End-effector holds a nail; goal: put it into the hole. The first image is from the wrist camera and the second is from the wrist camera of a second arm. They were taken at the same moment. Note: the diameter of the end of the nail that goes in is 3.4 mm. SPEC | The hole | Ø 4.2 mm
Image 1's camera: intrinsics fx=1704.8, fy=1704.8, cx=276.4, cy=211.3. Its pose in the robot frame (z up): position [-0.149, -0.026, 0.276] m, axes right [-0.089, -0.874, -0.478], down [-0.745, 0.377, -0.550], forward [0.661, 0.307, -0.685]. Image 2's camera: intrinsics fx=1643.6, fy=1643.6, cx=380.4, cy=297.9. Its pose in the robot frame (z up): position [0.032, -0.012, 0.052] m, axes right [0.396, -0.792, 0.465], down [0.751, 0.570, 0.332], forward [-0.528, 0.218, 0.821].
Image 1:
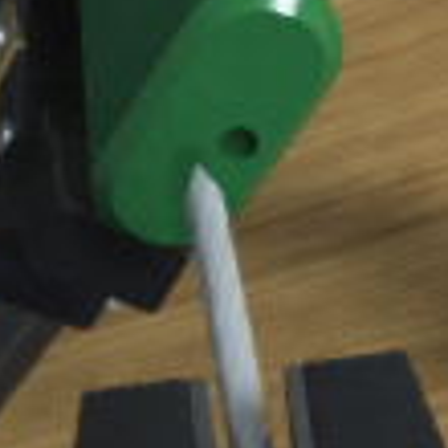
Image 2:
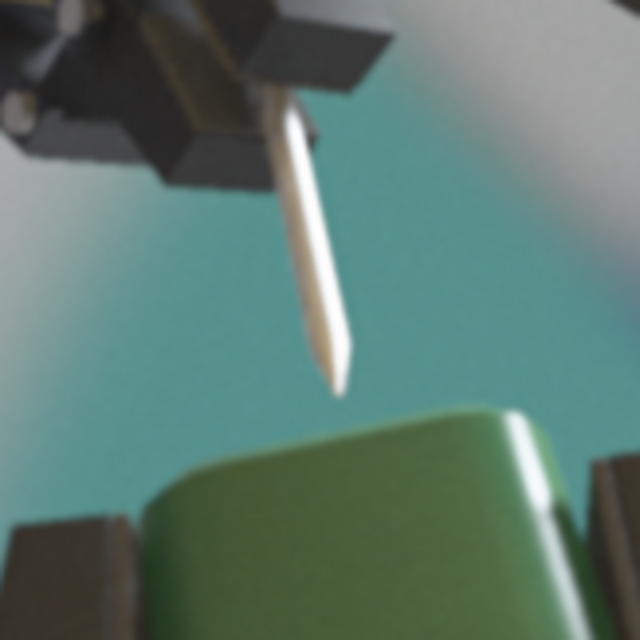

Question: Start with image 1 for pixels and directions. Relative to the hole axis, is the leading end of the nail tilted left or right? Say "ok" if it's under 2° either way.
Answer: ok
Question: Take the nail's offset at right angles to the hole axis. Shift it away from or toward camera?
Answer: Away
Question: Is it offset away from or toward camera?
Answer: Toward
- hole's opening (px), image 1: [238, 144]
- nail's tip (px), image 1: [197, 167]
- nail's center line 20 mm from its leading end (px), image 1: [222, 299]
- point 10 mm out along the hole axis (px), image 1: [248, 202]
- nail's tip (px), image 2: [338, 394]
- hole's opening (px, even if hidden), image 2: [334, 458]
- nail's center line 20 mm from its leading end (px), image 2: [302, 226]
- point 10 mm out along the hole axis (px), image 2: [311, 361]
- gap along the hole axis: 11.1 mm
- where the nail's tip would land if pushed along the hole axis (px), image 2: [365, 498]
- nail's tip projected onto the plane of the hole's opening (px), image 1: [188, 102]
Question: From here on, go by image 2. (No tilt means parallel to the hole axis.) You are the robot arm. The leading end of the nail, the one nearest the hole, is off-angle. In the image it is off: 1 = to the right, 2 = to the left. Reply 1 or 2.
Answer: 2
